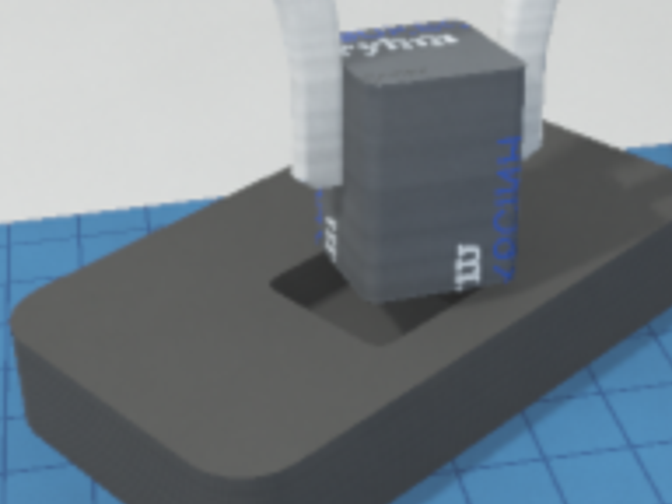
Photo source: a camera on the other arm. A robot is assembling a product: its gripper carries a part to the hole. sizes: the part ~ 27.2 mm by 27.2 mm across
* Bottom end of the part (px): (413, 257)
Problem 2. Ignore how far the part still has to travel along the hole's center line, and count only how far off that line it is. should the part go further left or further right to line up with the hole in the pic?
further left
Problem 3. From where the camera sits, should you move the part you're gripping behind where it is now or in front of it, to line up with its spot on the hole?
In front
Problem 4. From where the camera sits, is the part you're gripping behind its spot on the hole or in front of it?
Behind
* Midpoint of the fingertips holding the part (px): (418, 169)
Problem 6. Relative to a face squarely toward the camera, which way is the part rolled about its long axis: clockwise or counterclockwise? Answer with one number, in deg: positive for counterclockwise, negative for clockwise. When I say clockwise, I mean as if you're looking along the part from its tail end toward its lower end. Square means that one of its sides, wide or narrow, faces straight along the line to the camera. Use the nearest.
+23
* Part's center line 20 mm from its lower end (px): (415, 148)
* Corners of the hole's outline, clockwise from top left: (261, 284), (376, 221), (495, 279), (379, 350)
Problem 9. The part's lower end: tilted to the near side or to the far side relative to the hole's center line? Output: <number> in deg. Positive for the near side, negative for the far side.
+6
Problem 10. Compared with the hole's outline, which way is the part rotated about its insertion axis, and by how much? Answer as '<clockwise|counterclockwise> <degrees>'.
clockwise 25
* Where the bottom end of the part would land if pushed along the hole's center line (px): (413, 270)
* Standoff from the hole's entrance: 2.7 mm
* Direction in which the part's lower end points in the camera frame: [0.02, 0.93, 0.37]
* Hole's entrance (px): (378, 281)
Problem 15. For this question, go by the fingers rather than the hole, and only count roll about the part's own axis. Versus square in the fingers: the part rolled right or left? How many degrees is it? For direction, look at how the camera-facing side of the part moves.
0°
